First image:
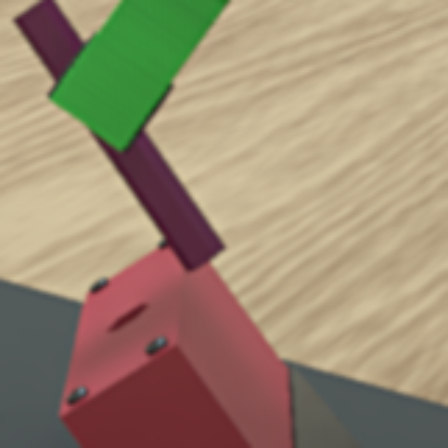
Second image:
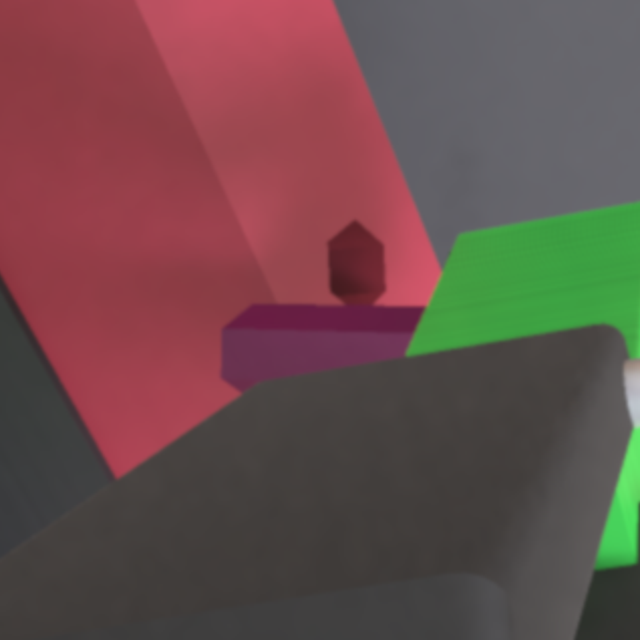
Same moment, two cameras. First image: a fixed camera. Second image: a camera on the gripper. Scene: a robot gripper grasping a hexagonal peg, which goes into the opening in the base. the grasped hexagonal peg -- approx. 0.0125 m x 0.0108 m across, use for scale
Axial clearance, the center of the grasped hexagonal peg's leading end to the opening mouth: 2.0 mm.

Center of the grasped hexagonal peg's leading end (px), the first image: (207, 260)
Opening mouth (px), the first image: (127, 317)
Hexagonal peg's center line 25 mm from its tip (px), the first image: (152, 181)
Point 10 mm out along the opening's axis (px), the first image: (105, 287)
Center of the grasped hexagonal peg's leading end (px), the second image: (251, 351)
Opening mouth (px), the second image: (357, 267)
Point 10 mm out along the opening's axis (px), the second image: (412, 262)
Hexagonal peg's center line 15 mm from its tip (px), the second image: (346, 354)
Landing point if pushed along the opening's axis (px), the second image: (240, 352)
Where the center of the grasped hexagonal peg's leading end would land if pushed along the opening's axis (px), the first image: (211, 266)

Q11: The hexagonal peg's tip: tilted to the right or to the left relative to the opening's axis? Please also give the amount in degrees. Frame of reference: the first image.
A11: Left, 1.3 deg

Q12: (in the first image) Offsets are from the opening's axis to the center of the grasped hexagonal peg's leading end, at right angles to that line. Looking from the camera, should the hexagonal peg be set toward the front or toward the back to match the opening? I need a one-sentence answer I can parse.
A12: It should be set toward the back.

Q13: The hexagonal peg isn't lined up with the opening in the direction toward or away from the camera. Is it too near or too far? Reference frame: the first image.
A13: Too near

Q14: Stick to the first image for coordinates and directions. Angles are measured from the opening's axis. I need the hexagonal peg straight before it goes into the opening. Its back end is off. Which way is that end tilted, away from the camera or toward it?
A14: Away from the camera.

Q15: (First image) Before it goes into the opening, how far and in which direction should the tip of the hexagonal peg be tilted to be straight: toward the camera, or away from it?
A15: 4.8° away from the camera

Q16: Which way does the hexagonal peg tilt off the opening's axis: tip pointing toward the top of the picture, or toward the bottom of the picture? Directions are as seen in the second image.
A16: Up

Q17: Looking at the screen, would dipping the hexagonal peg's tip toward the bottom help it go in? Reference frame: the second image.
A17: Yes

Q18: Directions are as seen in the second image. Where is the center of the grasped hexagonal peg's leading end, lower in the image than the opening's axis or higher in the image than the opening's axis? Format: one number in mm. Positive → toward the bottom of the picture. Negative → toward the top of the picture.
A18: 10

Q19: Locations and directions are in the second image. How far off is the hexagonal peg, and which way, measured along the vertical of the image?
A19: 10 mm toward the bottom
